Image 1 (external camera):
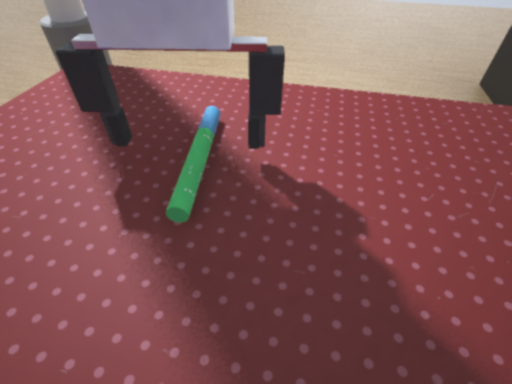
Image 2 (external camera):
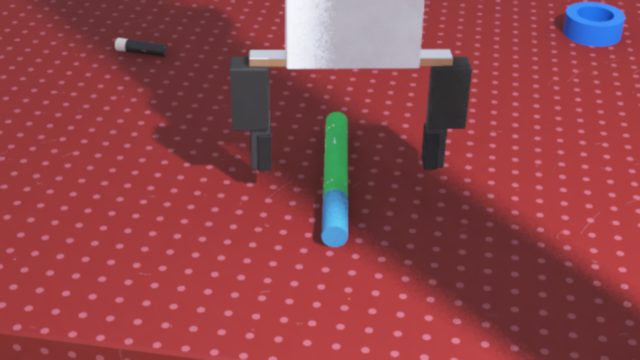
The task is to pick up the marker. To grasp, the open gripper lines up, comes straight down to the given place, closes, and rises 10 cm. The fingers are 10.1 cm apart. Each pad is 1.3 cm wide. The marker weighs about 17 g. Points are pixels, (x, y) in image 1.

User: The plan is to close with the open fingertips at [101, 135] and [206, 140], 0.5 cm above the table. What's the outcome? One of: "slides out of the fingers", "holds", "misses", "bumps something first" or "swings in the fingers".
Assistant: bumps something first
